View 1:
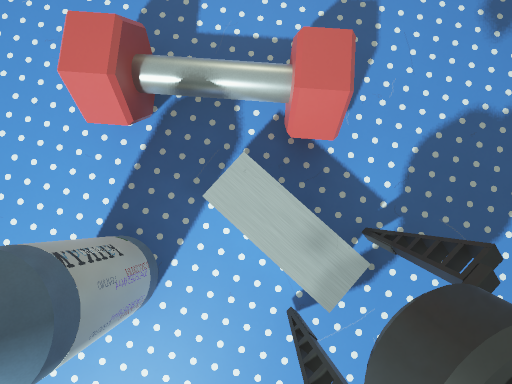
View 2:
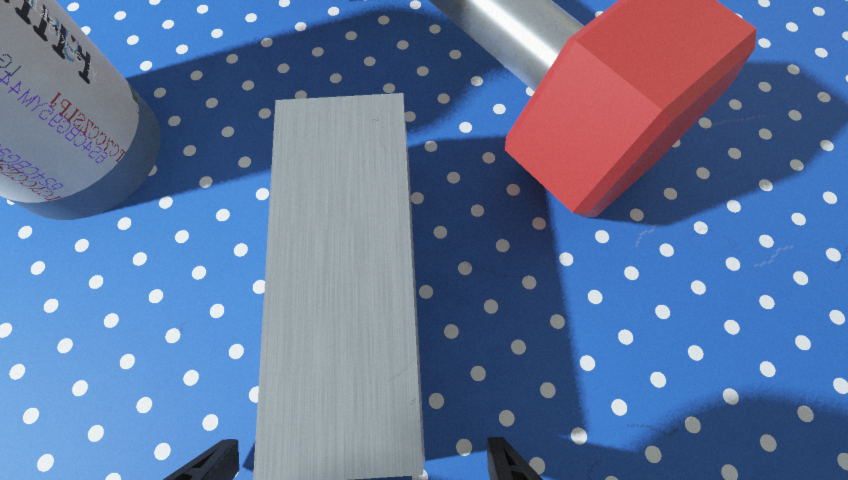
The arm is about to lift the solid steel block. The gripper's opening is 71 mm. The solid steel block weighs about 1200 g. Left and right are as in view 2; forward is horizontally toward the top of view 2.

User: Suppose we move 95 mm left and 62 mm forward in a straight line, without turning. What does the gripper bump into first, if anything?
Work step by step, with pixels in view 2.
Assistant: Path of the gripper's tip: (362, 453) to (85, 249)
Height above the table: 6 mm to 6 mm
After 22 mm, a finger hits the solid steel block at (421, 469).
Answer: The solid steel block
